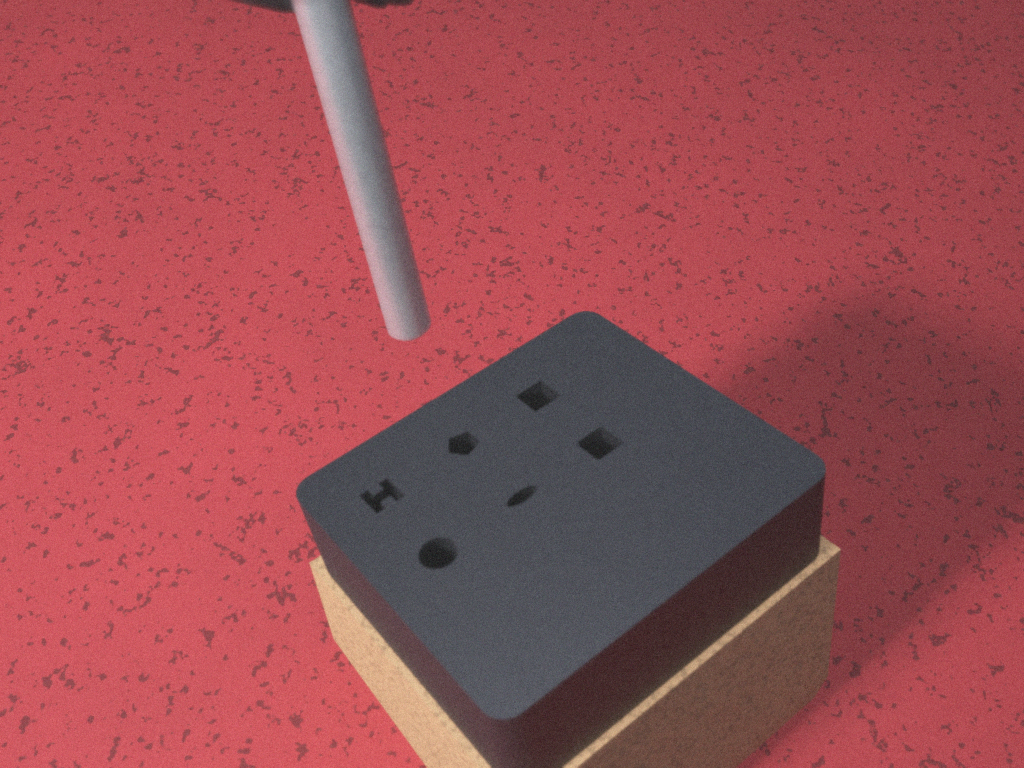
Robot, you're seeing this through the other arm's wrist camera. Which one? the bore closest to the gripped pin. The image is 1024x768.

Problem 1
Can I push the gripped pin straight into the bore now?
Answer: No. Move the gripped pin 5 mm left and 2 mm closer to the camera. Then guide it straight in.
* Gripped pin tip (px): (410, 330)
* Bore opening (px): (438, 553)
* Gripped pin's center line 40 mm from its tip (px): (331, 36)
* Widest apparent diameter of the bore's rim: 40 px
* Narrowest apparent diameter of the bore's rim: 31 px
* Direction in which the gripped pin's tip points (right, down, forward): [0.14, 0.74, 0.66]
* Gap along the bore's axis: 42 mm
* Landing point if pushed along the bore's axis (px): (466, 536)
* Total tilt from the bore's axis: 0 degrees
